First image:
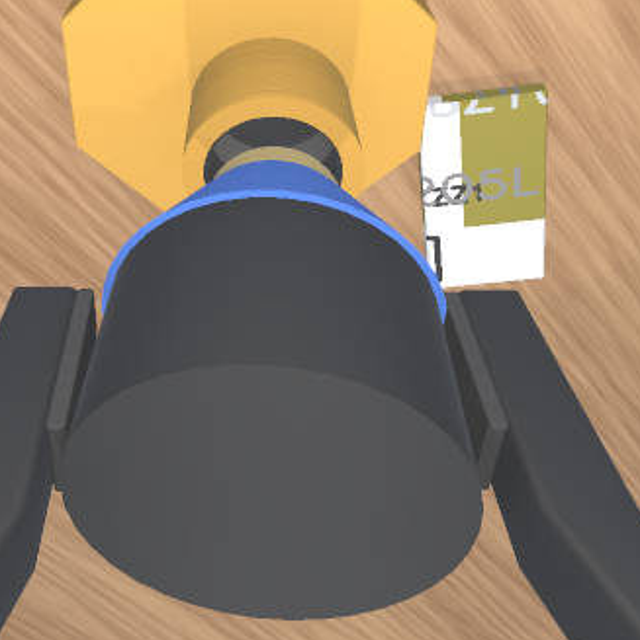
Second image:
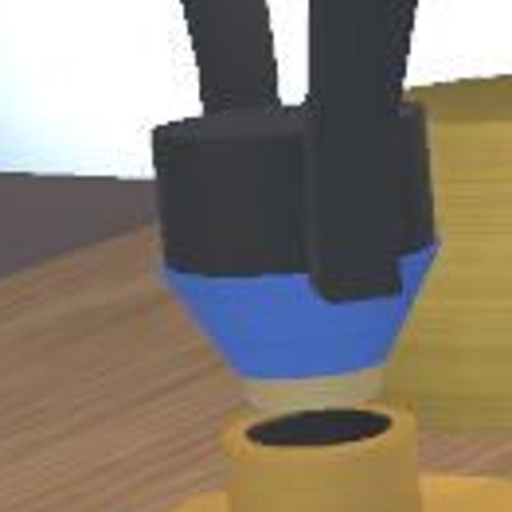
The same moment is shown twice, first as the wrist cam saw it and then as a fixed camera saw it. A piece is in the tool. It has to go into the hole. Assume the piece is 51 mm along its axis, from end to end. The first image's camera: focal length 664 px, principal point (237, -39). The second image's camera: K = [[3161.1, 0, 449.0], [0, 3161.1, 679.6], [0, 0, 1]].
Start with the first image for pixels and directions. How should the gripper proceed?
Swing the piece's rear end 3° right, pivoting on its tip. Then push it straight in.

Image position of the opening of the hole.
(272, 173)

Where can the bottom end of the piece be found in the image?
(275, 197)

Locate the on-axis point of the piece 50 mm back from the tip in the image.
(266, 495)

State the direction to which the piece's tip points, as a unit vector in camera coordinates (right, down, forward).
[0.07, -0.39, 0.92]

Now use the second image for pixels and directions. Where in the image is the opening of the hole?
(318, 428)

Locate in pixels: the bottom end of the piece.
(314, 397)

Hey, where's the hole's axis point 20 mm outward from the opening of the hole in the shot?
(310, 322)

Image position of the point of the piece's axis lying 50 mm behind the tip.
(288, 125)

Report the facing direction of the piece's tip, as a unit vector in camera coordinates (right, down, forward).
[0.08, 0.96, 0.28]

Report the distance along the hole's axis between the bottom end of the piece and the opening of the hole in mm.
5.9 mm

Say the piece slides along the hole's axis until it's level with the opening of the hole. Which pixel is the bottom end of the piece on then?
(317, 428)

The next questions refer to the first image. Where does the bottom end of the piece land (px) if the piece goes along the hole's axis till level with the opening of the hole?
(274, 175)

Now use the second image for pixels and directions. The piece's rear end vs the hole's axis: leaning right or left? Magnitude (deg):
Left, 1°
